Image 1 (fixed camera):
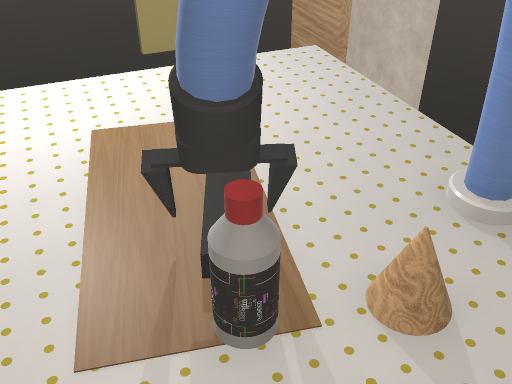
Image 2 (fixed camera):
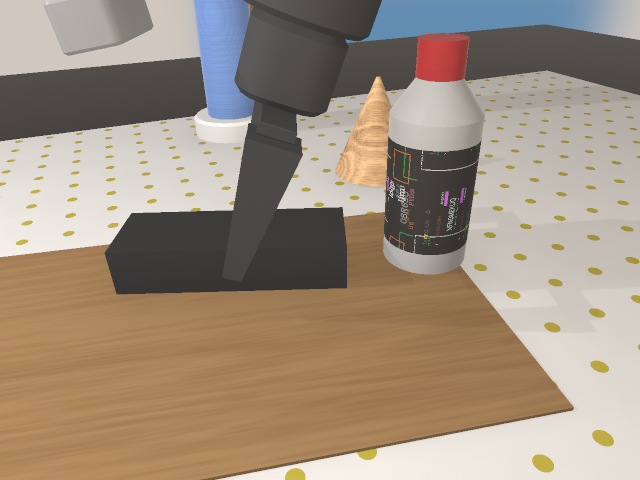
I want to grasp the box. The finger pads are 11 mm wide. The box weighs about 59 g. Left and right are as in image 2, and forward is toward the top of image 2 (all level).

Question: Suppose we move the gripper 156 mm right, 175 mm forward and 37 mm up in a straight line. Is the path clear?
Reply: No.
